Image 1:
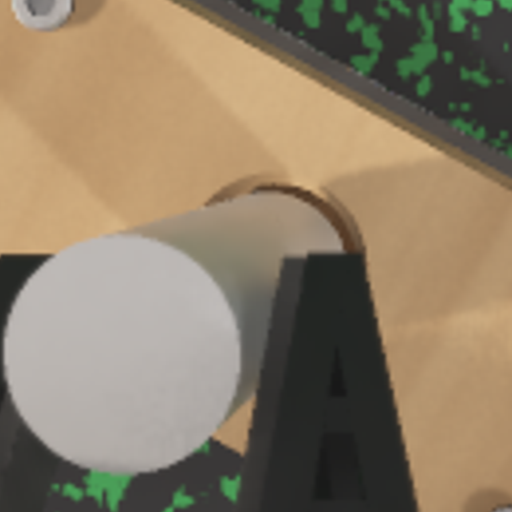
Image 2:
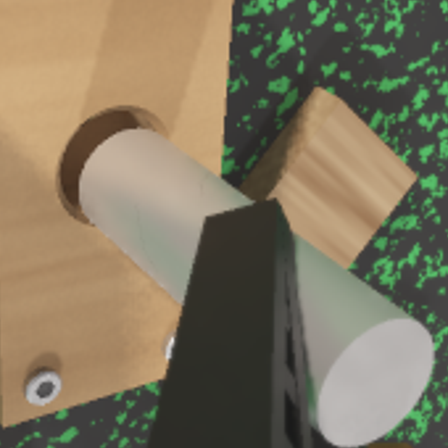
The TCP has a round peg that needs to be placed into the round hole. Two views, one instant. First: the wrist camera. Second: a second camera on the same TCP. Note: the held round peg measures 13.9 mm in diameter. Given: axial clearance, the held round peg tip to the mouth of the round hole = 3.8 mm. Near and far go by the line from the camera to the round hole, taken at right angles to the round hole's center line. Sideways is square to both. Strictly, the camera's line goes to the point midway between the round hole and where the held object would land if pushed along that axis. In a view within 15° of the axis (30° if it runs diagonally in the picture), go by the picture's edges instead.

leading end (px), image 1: (268, 272)
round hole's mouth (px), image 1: (274, 266)
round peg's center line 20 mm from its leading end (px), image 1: (221, 298)
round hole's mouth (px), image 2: (115, 167)
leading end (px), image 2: (129, 180)
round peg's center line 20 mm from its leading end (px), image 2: (214, 250)
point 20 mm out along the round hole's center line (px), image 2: (197, 234)
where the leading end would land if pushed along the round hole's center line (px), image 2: (114, 169)
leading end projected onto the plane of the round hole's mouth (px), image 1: (275, 268)
